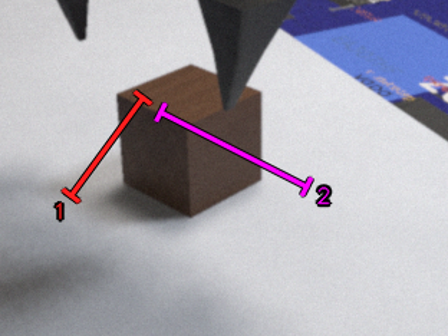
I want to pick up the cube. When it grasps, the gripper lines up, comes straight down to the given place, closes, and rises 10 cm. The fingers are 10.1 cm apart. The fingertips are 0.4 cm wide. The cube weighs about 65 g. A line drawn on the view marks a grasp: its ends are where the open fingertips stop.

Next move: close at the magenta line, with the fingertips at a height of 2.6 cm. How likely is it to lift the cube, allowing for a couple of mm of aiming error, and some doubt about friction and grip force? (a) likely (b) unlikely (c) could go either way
a
